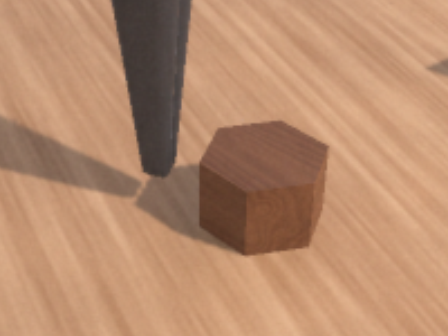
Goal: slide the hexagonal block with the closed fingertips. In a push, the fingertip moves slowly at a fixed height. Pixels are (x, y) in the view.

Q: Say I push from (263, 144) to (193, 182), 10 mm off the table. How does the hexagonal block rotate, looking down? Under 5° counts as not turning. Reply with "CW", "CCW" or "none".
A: CCW
